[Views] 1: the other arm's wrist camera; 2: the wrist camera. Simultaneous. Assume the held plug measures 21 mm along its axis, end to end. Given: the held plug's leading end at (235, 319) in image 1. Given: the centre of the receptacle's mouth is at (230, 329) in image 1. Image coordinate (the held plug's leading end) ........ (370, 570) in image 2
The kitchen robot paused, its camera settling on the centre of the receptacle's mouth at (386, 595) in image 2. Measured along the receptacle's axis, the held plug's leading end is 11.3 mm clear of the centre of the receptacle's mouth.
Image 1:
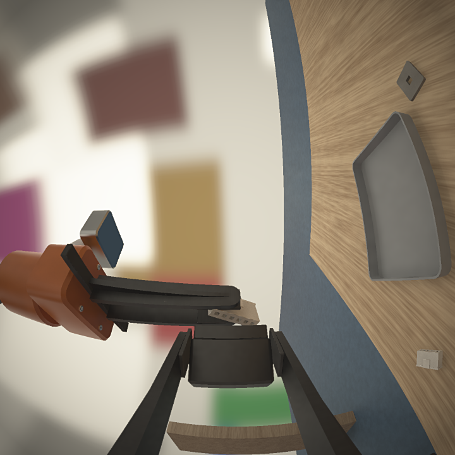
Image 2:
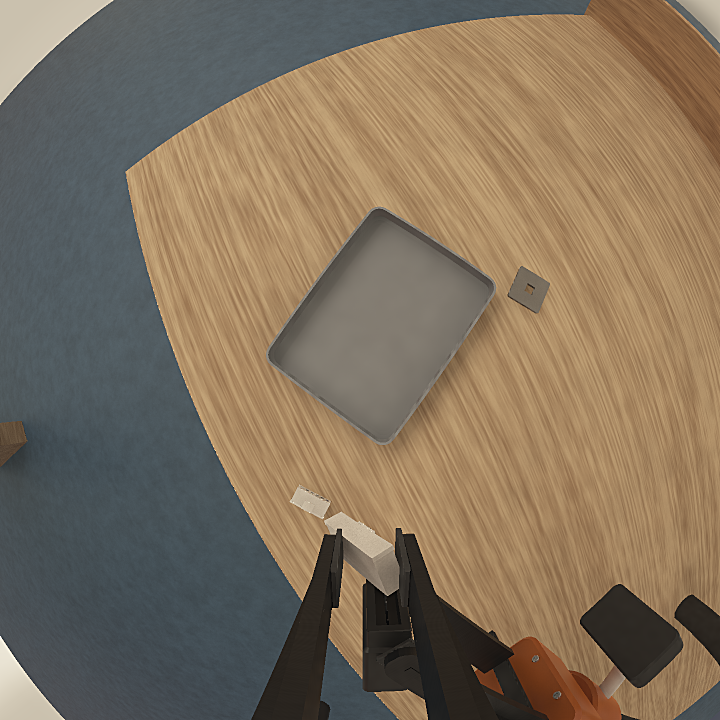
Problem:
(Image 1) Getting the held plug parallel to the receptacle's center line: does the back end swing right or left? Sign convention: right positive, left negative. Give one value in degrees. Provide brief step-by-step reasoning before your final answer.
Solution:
Leading end at (235, 319)
10 mm back along its center line: (233, 309)
If it were straight, that would be at (234, 307)
The difference has a component of 1.5 px left
At about 1.33 px/mm, that's 1.5 / 1.33 = 1.1 mm
Its back end leans asin(1.1 / 10) = 6° that way, so its leading end points right
=> 6
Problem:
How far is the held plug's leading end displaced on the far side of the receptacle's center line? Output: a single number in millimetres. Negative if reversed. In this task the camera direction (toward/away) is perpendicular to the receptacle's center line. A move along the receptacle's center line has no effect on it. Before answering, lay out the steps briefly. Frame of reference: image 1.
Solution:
Image 1: leading end at (235, 319), receptacle at (230, 329)
Image 2: leading end at (370, 570), receptacle at (386, 595)
Let g be the gap along the axis, d the offset away from image 1's camera, and s the offset to the right in image 1
s ≈ 3.3 mm
In image 1 it looks 7.9 mm out along the axis: 0.93 g - 0.38 d = 7.9
In image 2 it looks -6.9 mm across the axis (right is positive): -1.0 d - 0.05 s = -6.9
Solving: g = 11.2 mm, d = 6.7 mm
=> 6.7
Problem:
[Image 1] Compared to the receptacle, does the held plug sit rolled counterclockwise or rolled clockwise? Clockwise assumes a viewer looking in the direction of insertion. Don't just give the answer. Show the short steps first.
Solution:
Across its leading end, its midline runs from (211, 311) to (257, 325)
Matched to the receptacle, that would run from (208, 321) to (261, 316)
So it's rolled about 30° counterclockwise
=> counterclockwise
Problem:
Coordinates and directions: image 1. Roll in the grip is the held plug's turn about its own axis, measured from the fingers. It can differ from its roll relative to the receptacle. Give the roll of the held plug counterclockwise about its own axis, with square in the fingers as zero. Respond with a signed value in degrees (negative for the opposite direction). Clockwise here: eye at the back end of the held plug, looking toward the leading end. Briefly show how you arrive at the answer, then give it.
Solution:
Across its leading end, its midline runs from (211, 311) to (257, 325)
Square in the fingers, that would run from (208, 321) to (261, 315)
So it's rolled about 31° counterclockwise
=> 31
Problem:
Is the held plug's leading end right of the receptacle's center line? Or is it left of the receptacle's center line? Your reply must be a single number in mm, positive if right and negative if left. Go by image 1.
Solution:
3.3
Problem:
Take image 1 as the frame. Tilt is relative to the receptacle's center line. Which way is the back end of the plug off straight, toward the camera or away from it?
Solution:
Away from the camera, by 17°.
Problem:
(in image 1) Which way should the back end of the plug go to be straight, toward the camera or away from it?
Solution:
Toward the camera, by 17°.
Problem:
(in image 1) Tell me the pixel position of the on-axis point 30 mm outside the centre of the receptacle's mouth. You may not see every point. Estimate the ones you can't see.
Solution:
(230, 293)
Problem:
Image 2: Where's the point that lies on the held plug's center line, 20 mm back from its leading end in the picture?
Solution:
(355, 533)
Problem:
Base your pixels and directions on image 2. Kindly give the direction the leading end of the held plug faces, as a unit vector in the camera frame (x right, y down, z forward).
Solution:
[0.30, 0.95, 0.08]
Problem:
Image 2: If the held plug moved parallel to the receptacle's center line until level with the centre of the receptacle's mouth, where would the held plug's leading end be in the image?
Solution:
(369, 590)
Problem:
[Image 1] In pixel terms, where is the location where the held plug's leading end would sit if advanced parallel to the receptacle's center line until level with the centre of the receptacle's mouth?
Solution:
(235, 333)
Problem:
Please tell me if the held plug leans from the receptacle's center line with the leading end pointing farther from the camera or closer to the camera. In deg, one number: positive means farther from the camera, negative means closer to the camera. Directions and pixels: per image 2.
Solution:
7
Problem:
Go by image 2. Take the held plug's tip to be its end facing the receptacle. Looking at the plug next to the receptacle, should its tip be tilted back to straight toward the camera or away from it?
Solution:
Its tip should be tilted back toward the camera.
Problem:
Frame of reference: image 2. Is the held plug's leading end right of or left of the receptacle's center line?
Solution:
left
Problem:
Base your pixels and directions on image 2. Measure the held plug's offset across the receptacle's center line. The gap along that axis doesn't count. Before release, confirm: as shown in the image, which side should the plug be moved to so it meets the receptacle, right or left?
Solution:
Right
